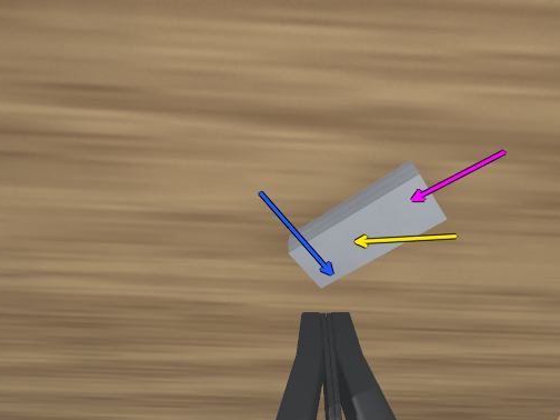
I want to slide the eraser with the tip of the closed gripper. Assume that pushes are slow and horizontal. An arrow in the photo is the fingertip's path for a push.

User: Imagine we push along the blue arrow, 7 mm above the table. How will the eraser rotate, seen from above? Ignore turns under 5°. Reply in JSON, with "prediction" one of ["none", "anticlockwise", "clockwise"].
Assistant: {"prediction": "anticlockwise"}
